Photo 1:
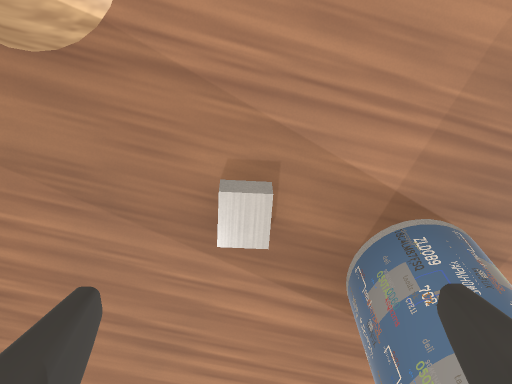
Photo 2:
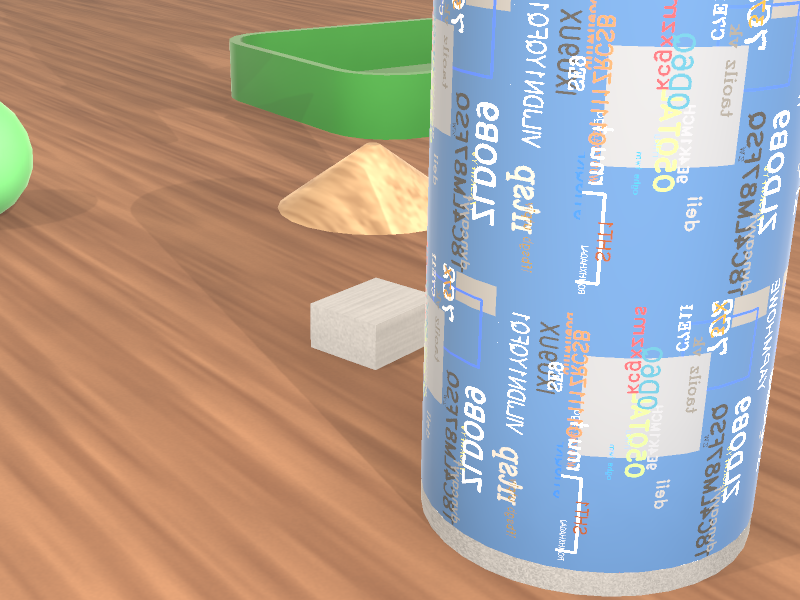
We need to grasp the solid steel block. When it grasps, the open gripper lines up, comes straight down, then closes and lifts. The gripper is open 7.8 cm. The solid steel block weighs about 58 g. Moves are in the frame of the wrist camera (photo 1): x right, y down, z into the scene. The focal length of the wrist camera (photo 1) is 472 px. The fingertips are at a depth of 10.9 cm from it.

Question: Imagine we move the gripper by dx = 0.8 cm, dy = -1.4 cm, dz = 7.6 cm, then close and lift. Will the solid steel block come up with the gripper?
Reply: No

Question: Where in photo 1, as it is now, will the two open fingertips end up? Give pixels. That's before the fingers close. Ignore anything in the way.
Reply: (185, 219) and (383, 218)

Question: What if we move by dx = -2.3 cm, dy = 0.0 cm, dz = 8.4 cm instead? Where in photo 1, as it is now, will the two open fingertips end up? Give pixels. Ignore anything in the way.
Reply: (112, 253) and (303, 252)

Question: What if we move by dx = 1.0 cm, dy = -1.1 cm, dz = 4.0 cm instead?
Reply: (174, 235) and (420, 234)

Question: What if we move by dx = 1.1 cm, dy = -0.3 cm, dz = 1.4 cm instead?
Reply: (160, 278) and (460, 275)

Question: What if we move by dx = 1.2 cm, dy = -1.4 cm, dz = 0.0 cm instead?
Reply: (155, 241) and (492, 238)

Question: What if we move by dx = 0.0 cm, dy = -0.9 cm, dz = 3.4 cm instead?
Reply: (136, 245) and (394, 243)

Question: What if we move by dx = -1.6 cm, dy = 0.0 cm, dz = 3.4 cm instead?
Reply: (86, 275) and (343, 273)
